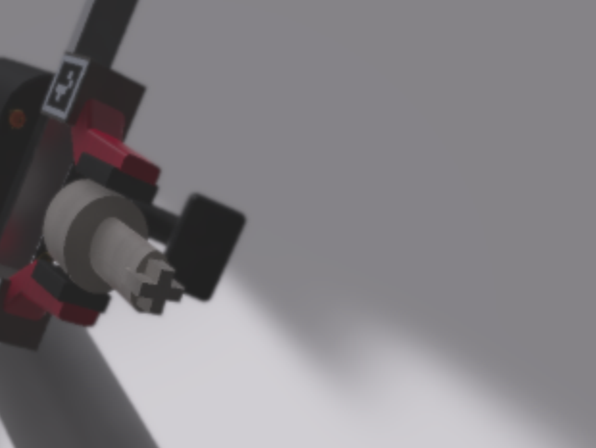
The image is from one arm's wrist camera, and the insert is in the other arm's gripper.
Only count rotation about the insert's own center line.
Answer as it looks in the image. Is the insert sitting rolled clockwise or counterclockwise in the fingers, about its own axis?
counterclockwise
